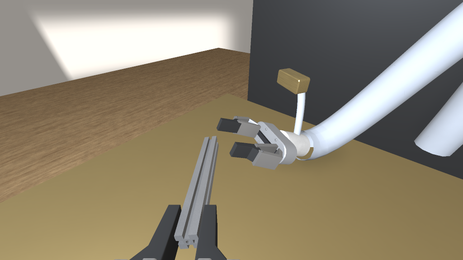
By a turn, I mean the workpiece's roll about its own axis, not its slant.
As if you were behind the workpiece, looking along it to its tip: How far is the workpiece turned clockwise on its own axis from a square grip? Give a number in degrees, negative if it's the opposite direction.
-8.9
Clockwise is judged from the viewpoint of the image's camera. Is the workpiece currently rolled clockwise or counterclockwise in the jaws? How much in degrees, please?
8.9° counterclockwise
